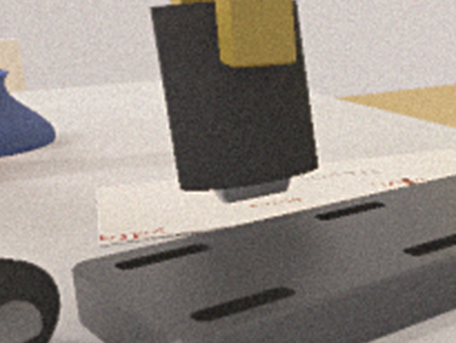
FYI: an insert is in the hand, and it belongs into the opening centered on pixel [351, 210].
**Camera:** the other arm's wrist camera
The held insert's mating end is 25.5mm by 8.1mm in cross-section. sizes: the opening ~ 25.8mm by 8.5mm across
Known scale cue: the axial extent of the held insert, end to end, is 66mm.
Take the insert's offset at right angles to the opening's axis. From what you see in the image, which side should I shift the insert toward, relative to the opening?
The right
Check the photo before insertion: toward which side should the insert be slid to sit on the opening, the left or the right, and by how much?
The right, 31 mm
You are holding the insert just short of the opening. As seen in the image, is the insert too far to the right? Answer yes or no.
No
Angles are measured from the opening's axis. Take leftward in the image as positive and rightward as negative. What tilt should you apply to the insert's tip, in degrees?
3°
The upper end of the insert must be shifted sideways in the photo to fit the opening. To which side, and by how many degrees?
Right, 3°
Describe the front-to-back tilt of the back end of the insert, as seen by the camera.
Leaning away from the camera
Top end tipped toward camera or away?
away
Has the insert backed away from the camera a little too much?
Yes
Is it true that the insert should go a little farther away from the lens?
No
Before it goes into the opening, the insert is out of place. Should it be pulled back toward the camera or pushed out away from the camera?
Pulled back
